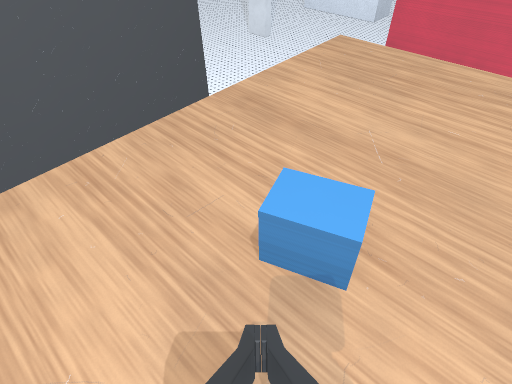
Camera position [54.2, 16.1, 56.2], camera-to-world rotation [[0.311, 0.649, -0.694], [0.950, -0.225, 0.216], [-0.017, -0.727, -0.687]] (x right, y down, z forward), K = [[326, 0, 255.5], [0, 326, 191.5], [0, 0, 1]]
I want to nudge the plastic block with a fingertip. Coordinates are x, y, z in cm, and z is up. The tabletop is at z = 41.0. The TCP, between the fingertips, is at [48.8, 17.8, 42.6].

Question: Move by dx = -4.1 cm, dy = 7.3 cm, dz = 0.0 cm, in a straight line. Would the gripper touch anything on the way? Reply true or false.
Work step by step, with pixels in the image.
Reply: Path of the gripper's tip: [260, 338] to [363, 224]
Height above the table: 1.6 cm to 1.6 cm
After 4.2 cm, a finger hits the plastic block at [331, 261].
Answer: true

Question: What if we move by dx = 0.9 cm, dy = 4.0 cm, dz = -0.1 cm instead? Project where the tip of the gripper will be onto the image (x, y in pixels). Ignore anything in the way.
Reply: [357, 331]

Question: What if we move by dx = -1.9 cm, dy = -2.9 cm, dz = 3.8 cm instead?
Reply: [163, 267]
